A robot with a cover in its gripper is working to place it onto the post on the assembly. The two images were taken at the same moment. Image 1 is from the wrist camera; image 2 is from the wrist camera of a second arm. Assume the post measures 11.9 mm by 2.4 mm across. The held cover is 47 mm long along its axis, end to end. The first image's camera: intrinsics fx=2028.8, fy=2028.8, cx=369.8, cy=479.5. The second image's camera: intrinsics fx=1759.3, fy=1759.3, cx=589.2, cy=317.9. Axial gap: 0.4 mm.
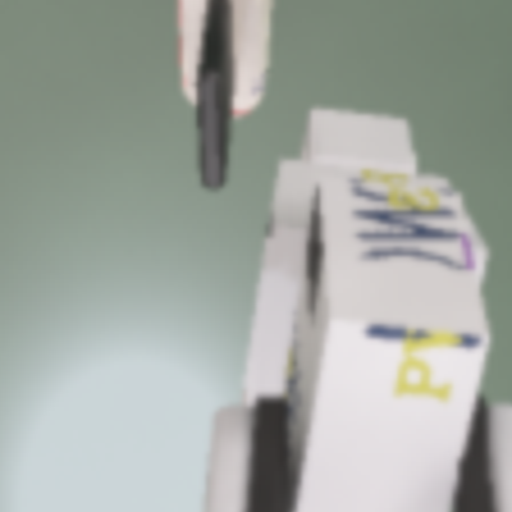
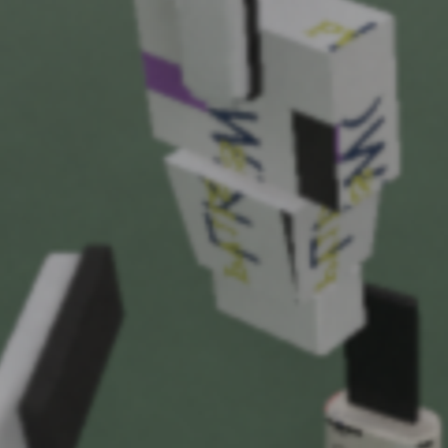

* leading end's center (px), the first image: (343, 203)
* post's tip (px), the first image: (210, 134)
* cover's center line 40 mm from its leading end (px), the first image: (368, 448)
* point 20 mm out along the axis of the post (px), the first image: (198, 242)
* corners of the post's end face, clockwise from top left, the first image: (201, 81), (214, 81), (219, 186), (206, 186)
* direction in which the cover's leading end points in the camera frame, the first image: [-0.06, -0.58, 0.81]
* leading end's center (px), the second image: (290, 316)
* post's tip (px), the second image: (379, 288)
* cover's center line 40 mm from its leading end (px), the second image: (265, 52)
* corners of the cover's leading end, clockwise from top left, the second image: (215, 309), (260, 277), (366, 324), (321, 358)
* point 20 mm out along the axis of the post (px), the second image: (376, 162)
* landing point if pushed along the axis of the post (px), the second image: (290, 319)
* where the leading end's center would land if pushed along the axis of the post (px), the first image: (343, 201)
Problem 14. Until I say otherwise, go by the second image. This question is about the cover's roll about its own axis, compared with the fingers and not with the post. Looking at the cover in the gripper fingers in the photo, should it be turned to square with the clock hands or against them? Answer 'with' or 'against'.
against
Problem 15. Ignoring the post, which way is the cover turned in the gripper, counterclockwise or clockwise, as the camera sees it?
It's turned clockwise in the gripper.
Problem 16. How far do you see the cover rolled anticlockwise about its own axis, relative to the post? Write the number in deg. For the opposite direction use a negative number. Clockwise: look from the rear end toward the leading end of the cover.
-9.3
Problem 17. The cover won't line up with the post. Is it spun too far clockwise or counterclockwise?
It's spun 9.3° too far clockwise.
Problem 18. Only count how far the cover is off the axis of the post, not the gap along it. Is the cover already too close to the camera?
Yes
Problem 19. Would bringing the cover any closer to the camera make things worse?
Yes
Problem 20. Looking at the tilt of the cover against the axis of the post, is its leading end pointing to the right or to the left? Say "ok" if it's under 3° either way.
ok
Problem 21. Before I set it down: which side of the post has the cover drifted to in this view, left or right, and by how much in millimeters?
Left, 12.2 millimeters
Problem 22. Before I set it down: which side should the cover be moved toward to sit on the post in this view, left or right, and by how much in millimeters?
Right, 12.2 millimeters
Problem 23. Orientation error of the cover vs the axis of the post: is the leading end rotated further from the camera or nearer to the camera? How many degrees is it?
further, 2.3°
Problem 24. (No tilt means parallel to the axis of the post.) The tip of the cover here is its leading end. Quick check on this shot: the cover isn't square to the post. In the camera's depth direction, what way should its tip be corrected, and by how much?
Toward the camera, 2.3°
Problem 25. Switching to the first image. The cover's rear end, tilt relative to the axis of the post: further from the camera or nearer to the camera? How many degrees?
nearer, 0.2°
